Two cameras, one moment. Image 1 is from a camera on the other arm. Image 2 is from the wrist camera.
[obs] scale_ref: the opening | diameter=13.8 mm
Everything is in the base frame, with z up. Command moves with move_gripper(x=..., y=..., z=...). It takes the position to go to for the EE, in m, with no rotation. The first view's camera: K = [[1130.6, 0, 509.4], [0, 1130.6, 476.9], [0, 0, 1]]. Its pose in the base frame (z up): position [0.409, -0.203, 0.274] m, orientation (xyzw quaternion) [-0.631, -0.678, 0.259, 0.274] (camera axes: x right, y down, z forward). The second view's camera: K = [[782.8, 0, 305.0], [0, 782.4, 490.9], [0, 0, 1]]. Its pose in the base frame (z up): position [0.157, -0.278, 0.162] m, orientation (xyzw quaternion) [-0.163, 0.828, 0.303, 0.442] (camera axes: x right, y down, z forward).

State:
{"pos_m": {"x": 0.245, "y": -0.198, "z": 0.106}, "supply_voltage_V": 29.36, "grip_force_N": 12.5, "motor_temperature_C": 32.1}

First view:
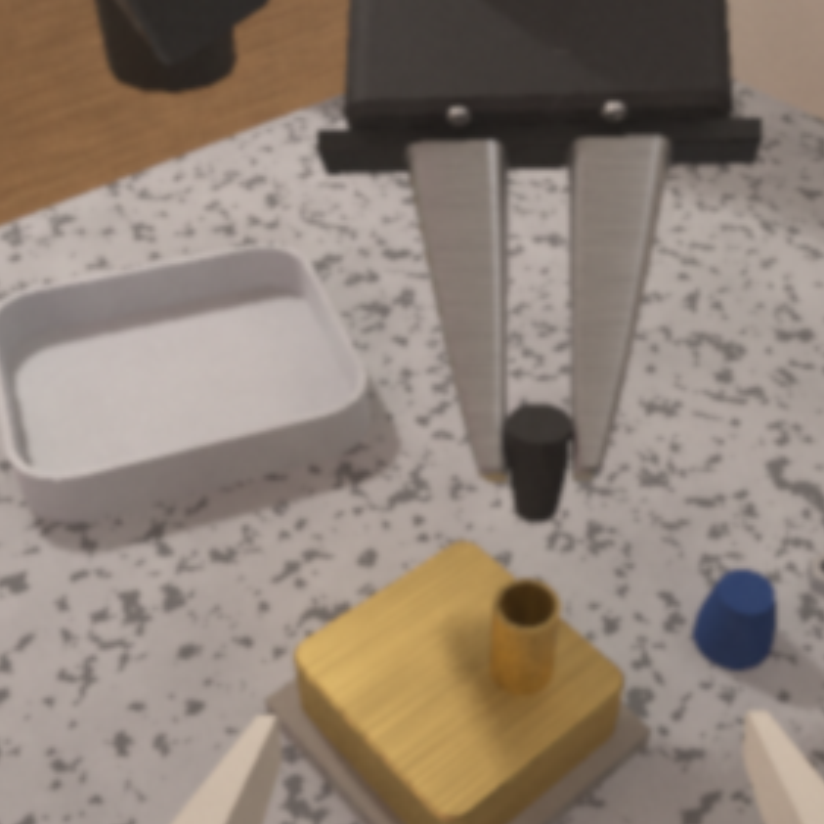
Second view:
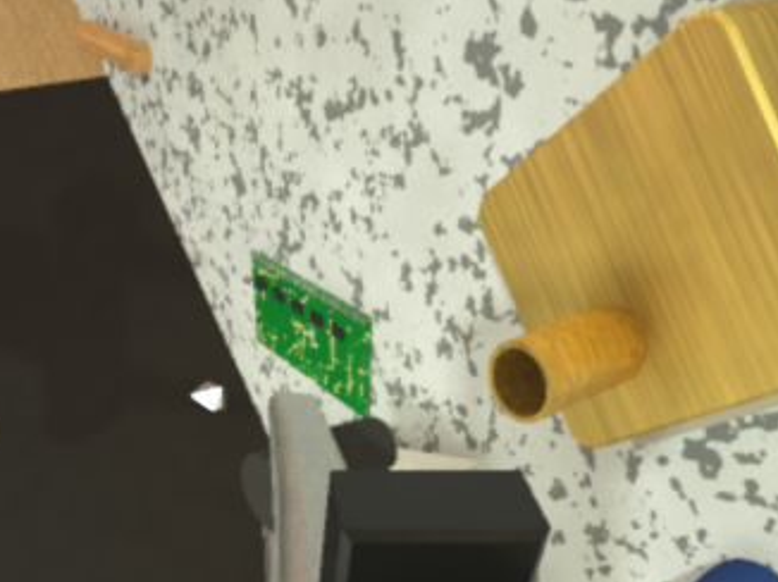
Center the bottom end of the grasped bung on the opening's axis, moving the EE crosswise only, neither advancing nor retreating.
move_gripper(x=0.245, y=-0.198, z=0.106)
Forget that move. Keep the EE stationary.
move_gripper(x=0.245, y=-0.198, z=0.106)
